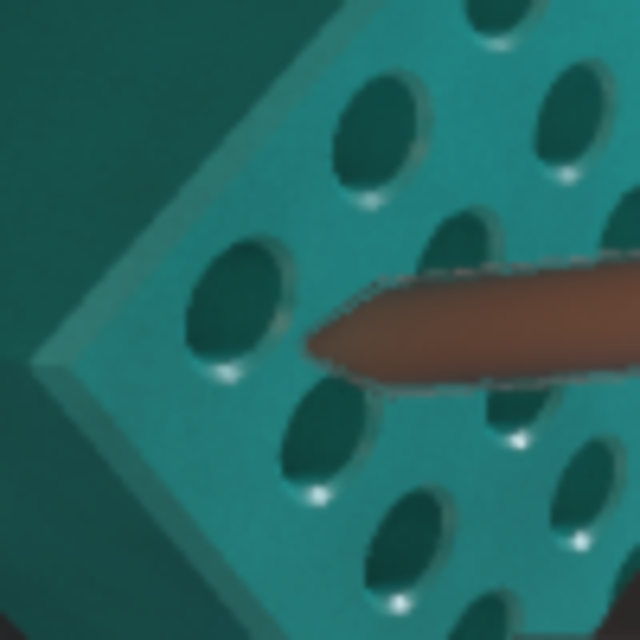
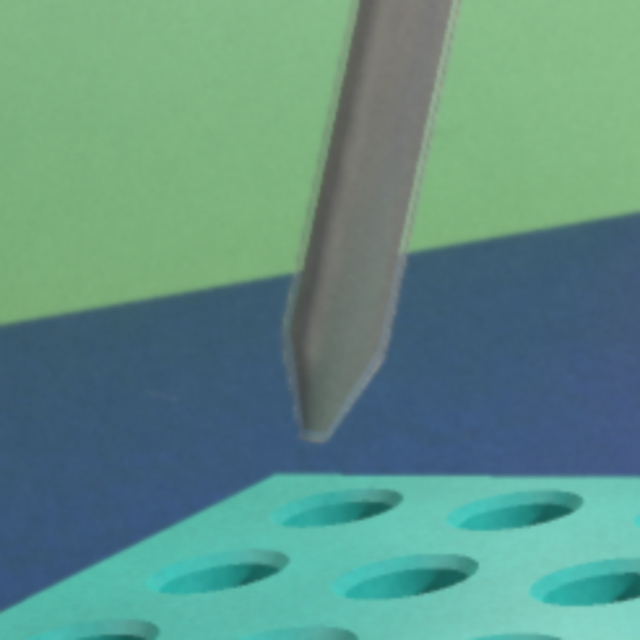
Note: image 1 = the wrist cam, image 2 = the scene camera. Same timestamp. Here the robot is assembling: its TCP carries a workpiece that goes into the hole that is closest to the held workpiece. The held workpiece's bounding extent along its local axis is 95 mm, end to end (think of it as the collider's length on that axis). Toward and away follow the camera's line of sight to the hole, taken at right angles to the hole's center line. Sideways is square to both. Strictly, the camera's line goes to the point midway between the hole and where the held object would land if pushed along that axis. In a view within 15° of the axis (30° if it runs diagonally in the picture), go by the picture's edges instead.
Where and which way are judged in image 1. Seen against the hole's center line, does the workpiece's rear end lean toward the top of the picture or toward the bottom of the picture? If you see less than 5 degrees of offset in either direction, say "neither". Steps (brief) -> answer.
Leading end at (308, 345)
20 mm back along its center line: (518, 325)
If it were straight, that would be at (516, 423)
The difference has a component of 92.0 px toward the top of the picture
At about 14.18 px/mm, that's 92.0 / 14.18 = 6.5 mm
Its rear end leans asin(6.5 / 20) = 19° that way, so its leading end points toward the bottom of the picture
=> Up
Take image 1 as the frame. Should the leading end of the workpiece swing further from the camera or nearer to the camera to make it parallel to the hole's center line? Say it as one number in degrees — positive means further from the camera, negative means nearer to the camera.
-8
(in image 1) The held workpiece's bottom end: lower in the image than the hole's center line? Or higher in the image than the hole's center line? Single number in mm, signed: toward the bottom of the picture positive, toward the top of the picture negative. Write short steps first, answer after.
Leading end at (308, 345), hole at (242, 307)
Gap along the axis ≈ 6.4 mm
Pushed straight in, it lands at (245, 322)
Its miss has a component of 12.8 px toward the bottom of the picture
Scale that way ≈ 13.48 px/mm
Offset = 12.8 / 13.48 = 0.9 mm
=> 0.9
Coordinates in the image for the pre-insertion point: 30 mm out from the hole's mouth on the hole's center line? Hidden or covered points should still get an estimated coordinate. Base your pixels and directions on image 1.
(554, 423)
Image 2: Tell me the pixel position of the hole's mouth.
(336, 507)
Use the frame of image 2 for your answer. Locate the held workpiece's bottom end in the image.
(312, 439)
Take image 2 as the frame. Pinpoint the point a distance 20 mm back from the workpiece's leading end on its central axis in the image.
(361, 211)
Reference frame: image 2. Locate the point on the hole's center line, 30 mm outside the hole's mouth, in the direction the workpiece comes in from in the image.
(284, 165)
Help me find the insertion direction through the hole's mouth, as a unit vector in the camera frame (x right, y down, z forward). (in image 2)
[0.11, 0.97, 0.22]
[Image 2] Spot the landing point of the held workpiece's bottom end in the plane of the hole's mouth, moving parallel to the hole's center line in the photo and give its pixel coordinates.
(323, 511)
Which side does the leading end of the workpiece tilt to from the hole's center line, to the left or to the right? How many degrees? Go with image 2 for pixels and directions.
20 degrees left
